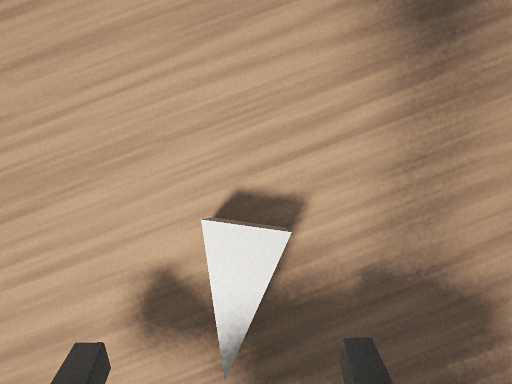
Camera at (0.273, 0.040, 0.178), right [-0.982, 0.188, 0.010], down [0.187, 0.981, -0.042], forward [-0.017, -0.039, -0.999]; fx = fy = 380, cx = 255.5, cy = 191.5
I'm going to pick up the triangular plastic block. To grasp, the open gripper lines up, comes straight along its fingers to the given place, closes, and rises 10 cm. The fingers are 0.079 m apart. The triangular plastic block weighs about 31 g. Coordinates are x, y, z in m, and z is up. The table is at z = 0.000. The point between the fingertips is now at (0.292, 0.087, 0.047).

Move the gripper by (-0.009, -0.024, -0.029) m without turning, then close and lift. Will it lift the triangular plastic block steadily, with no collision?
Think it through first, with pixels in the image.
Open fingertips: (145, 266) and (334, 263)
Their height above the table: 0.018 m
Way in: clear.
The fingers overlap it by 0.024 m from their tips.
Width at the pads: 0.026 m
Once gripped, the pads press on it about 15° from head-on.
Weight: about 31 g
Center of mass: (240, 269)
The pads can hold that.
Answer: Yes.
